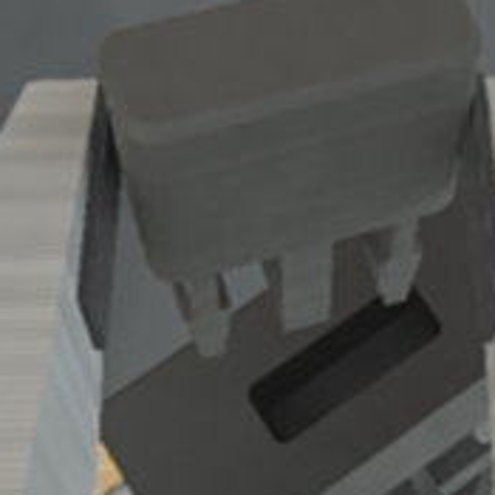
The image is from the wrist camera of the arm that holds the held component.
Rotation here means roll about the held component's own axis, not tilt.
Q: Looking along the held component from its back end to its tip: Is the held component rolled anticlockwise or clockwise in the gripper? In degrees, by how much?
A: Anticlockwise, 17°
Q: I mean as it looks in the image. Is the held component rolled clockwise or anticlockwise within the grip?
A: Anticlockwise
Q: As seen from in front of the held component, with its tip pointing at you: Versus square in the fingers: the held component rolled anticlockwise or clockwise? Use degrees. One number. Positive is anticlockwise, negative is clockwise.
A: -17
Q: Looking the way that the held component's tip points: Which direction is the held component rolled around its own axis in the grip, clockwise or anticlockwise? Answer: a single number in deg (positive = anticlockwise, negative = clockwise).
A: +17
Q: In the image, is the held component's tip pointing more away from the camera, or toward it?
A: Away
